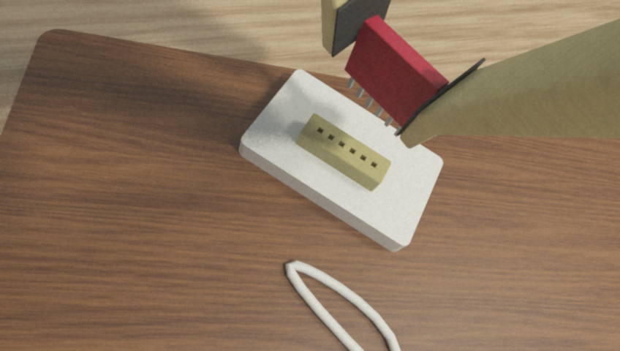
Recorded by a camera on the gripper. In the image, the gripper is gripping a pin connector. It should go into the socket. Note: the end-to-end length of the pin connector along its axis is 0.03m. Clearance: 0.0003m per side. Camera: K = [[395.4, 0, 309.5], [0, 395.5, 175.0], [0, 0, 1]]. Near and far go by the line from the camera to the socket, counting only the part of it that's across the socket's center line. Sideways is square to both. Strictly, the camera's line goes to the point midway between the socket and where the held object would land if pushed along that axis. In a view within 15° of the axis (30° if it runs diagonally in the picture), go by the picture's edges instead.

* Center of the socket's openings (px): [347, 147]
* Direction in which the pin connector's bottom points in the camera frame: [-0.21, 0.46, 0.86]
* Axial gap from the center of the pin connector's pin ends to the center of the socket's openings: 18.9 mm
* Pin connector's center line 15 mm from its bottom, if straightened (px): [390, 84]
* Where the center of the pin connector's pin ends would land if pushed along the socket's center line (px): [353, 136]
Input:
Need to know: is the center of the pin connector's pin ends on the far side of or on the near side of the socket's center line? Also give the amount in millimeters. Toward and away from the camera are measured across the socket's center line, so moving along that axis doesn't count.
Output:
Far side, 6.3 mm
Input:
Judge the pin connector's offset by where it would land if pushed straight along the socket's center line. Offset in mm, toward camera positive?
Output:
-6.3 mm
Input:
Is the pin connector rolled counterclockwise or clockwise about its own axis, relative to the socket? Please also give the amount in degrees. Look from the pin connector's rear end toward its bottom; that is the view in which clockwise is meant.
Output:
Clockwise, 20°
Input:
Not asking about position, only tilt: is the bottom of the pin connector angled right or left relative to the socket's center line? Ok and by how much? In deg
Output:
Right, 4°
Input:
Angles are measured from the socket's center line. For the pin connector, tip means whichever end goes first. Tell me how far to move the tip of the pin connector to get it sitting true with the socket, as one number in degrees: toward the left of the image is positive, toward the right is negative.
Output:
4°
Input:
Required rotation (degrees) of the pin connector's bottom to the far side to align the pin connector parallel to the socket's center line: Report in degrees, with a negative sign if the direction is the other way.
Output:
0
